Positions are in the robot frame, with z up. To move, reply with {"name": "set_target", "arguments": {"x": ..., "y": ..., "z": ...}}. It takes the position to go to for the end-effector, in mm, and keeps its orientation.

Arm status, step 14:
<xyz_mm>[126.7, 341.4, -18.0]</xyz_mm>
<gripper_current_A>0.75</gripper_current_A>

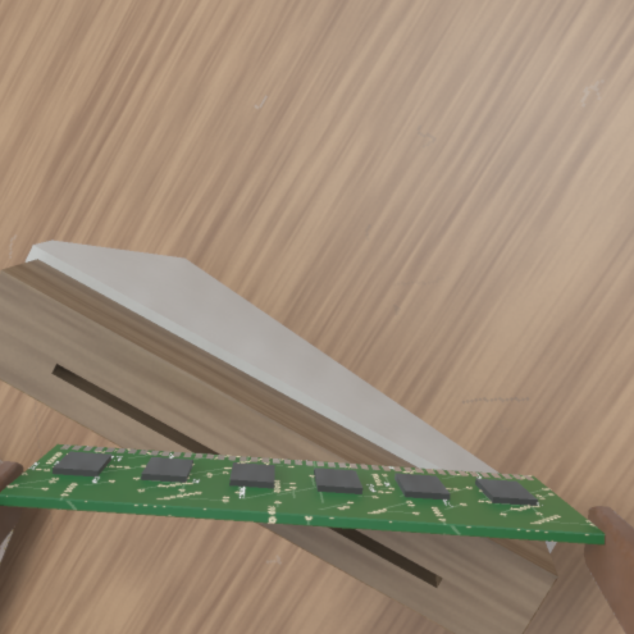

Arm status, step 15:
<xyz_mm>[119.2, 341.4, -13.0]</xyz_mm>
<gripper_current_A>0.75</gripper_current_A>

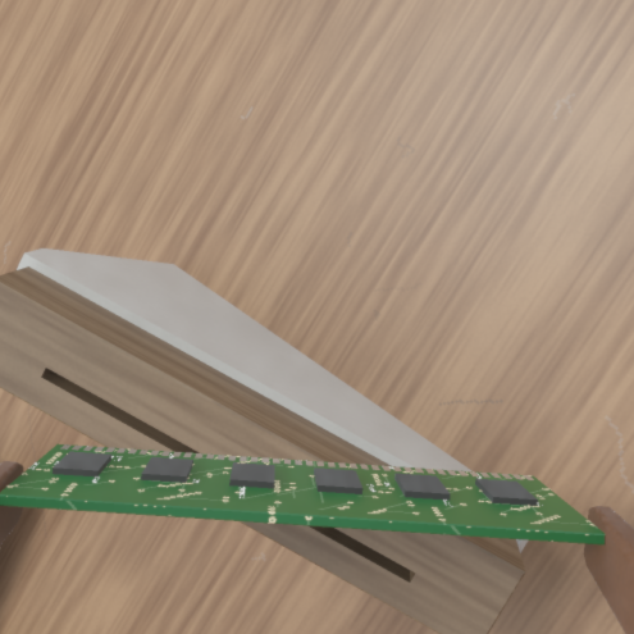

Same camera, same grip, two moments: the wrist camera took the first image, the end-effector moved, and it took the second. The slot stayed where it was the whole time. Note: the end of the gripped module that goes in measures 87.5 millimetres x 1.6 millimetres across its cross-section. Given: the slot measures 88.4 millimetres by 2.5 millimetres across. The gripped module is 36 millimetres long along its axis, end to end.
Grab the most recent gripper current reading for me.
0.75 A
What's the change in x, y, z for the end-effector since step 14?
[-7.5, 0.0, 5.0]
